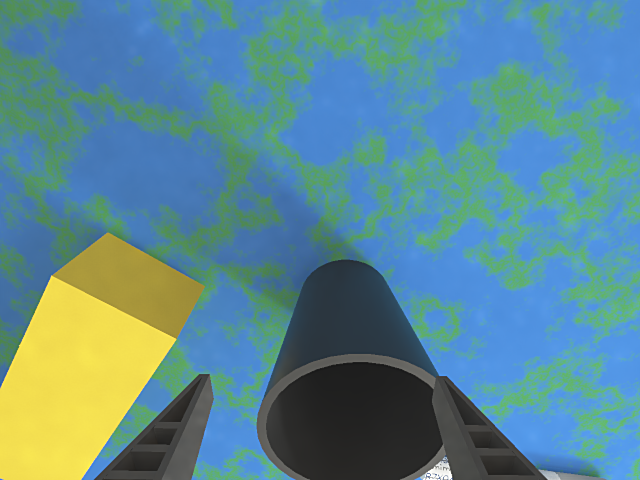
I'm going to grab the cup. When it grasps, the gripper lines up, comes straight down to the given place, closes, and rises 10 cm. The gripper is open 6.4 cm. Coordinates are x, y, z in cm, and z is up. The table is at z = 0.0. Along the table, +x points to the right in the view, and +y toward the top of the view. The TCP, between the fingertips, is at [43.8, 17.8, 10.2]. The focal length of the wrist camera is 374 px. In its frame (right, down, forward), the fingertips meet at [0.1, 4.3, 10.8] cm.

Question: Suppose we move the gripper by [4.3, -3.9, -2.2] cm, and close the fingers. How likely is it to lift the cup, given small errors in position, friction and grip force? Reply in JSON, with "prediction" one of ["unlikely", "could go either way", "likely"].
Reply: {"prediction": "likely"}
